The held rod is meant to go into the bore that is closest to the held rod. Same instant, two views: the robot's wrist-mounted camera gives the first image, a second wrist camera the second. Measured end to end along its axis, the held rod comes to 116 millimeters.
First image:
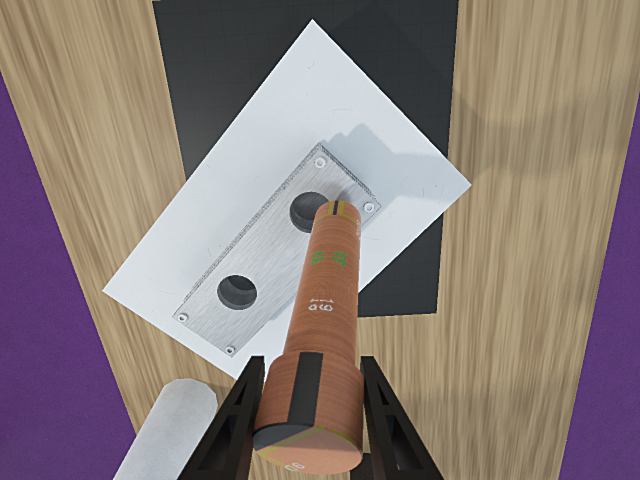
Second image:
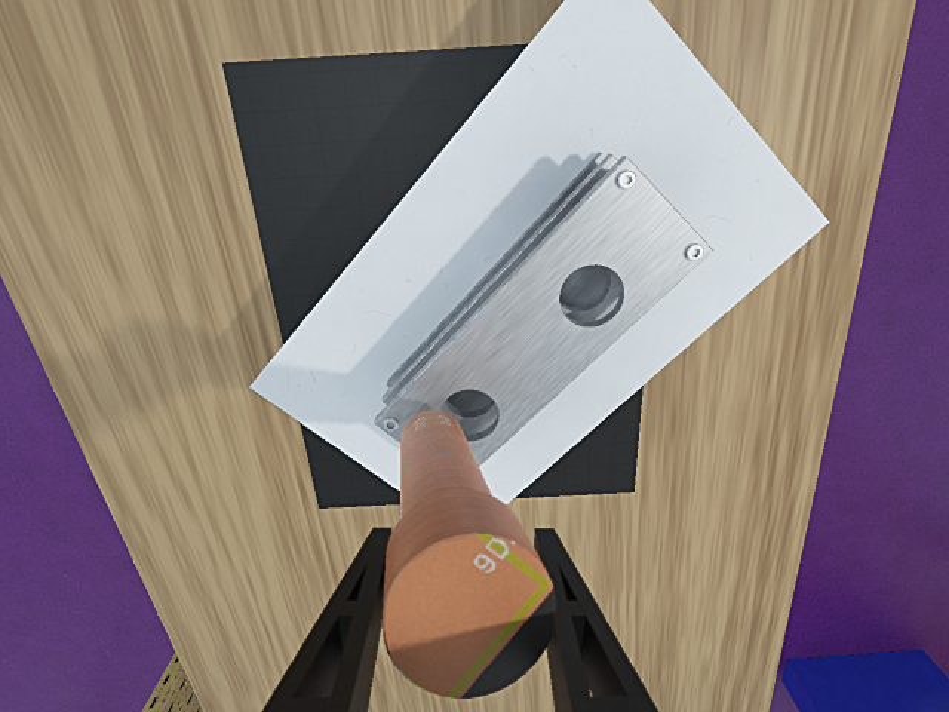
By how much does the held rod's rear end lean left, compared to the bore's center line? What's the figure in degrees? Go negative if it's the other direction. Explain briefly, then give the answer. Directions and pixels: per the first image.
Leading end at [337, 220]
50 mm back along its center line: [328, 285]
If it were straight, that would be at [345, 256]
The difference has a component of 18.0 px left
At about 2.39 px/mm, that's 18.0 / 2.39 = 7.5 mm
Its rear end leans asin(7.5 / 50) = 9° that way, so its leading end points right
=> 9
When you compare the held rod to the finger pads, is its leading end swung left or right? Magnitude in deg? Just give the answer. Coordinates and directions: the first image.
Right, 7 degrees
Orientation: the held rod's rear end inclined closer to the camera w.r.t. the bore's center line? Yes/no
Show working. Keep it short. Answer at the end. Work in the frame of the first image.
Leading end at [337, 220]
50 mm back along its center line: [328, 285]
If it were straight, that would be at [345, 256]
The difference has a component of 29.8 px farther from the camera
At about 2.16 px/mm, that's 29.8 / 2.16 = 13.8 mm
Its rear end leans asin(13.8 / 50) = 16° that way, so its leading end points closer to the camera
=> No
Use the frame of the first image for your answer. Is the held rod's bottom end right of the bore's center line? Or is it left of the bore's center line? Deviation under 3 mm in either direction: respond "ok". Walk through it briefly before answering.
Leading end at [337, 220], bore at [310, 212]
Gap along the axis ≈ 18.4 mm
Pushed straight in, it lands at [336, 211]
Its miss has a component of 25.2 px right
Scale that way ≈ 1.69 px/mm
Offset = 25.2 / 1.69 = 14.9 mm
=> Right
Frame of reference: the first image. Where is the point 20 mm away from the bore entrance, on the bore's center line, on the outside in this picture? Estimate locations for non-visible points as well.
[310, 223]
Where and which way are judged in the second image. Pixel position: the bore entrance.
[469, 415]
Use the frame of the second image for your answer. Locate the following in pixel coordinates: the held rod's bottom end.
[432, 441]
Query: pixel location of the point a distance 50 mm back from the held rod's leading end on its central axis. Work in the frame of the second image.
[442, 486]
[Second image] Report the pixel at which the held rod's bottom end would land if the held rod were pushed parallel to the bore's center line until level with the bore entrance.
[435, 418]
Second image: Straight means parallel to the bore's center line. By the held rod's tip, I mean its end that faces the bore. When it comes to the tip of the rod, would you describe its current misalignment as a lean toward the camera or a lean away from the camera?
Away
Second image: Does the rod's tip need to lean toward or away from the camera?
It needs to lean toward the camera.
